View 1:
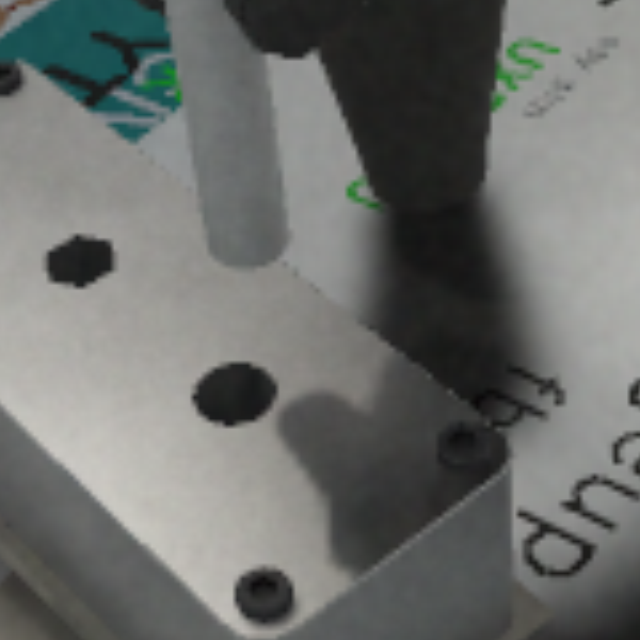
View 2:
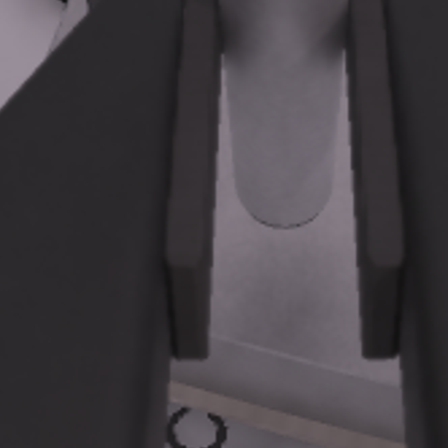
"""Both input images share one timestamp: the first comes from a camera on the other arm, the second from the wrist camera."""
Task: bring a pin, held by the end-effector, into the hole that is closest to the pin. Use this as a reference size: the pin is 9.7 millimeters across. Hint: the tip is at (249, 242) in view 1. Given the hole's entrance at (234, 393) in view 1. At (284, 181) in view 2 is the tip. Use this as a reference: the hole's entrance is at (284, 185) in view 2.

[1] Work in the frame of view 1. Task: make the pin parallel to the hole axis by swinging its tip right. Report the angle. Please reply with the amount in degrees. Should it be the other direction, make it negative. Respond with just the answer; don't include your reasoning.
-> -0.3

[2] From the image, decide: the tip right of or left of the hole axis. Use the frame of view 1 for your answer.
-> right

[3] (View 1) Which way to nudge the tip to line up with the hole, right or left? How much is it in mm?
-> left, 4.4 mm

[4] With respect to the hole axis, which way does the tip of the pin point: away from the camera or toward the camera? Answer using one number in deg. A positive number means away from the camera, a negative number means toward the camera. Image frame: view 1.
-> 0.3

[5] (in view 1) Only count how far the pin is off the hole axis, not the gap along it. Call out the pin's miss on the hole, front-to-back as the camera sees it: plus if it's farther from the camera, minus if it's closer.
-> +5.0 mm

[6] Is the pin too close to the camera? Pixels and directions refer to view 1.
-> No.
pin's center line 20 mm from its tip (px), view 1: (228, 110)
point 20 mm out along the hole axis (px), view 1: (215, 276)
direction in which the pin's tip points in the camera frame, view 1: [0.08, 0.69, 0.72]
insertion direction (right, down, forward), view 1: [0.08, 0.69, 0.72]
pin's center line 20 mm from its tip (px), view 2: (283, 99)
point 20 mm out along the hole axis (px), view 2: (283, 117)
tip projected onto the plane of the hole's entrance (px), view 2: (284, 242)
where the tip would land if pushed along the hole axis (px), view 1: (266, 358)

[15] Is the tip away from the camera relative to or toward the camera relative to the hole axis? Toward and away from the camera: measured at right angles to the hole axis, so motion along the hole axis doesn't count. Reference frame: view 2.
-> toward

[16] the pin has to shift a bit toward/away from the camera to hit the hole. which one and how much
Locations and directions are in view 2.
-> away, 6.7 mm
